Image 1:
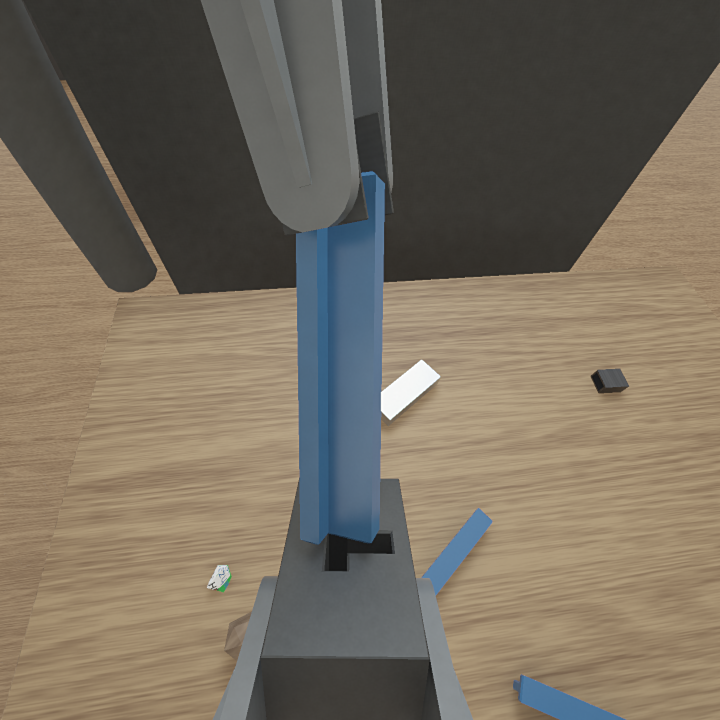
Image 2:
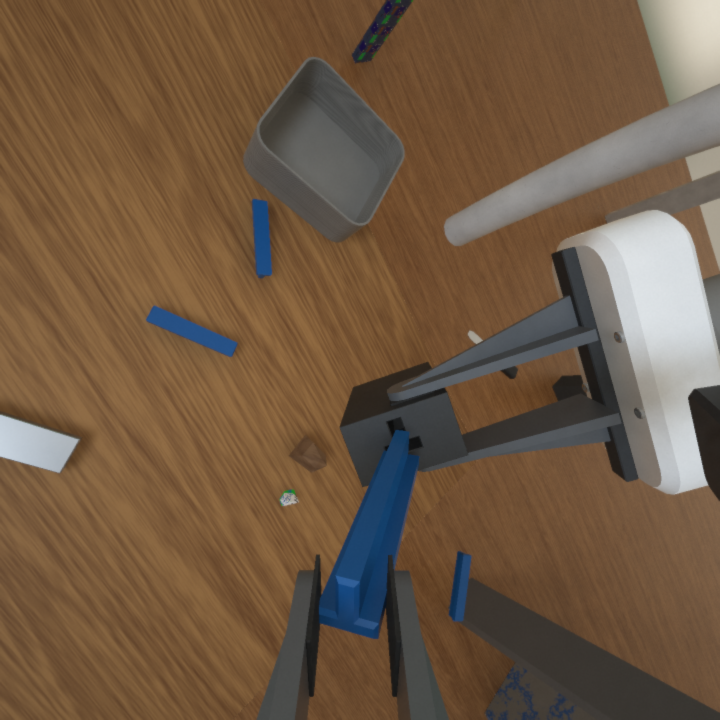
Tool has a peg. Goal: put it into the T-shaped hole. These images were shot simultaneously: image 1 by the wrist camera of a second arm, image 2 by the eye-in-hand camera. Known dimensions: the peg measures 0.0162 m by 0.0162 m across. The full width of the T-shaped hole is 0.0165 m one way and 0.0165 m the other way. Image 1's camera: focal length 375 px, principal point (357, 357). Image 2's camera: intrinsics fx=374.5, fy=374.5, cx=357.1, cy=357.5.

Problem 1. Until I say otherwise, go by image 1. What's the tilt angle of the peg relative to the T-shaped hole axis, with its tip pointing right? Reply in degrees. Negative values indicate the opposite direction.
+1.2
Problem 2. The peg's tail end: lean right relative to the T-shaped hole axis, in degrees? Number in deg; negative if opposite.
-1.2
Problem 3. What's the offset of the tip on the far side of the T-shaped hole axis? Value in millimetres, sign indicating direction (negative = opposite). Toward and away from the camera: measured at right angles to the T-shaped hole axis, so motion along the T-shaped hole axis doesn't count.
+0.1
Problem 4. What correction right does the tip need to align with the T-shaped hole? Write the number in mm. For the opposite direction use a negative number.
+3.7
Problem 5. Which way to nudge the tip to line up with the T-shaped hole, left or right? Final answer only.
Right
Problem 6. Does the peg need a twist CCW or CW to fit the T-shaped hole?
It needs a 22.1° twist CCW.
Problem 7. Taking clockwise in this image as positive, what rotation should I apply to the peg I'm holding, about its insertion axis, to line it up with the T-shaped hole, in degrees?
-22.1°
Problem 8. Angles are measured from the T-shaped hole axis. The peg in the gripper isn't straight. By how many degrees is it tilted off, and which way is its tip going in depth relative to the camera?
12.9°, tip toward the camera
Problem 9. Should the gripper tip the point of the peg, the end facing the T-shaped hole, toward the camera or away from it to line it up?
Away from it
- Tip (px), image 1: (344, 532)
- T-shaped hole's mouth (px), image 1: (359, 541)
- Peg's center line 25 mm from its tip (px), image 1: (345, 436)
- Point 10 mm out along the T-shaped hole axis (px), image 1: (360, 509)
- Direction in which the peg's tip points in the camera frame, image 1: [-0.01, 0.99, 0.13]
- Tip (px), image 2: (402, 445)
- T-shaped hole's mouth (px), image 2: (399, 436)
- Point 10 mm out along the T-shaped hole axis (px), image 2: (400, 445)
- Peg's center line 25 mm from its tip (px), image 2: (391, 476)
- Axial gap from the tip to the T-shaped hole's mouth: 2.7 mm
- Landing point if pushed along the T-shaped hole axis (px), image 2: (401, 443)
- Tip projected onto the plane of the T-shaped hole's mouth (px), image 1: (344, 540)
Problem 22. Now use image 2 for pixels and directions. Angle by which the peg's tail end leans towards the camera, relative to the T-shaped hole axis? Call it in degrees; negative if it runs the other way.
-4.0
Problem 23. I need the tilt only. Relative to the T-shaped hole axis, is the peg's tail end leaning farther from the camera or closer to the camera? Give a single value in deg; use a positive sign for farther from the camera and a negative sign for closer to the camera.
+4.0
